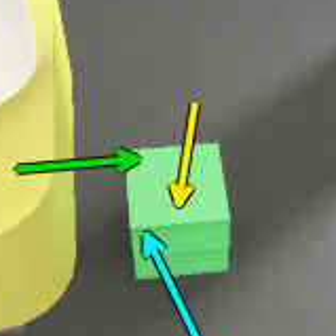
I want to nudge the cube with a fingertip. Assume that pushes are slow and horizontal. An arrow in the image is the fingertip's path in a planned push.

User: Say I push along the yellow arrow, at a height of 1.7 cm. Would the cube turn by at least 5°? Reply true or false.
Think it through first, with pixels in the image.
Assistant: The push goes from (194, 105) to (178, 203).
In the image, it goes mostly down.
The center of mass is at (177, 211).
The push's line passes through the center of mass.
Pushing down, through the center of mass, slides it with almost no turn.
Answer: false
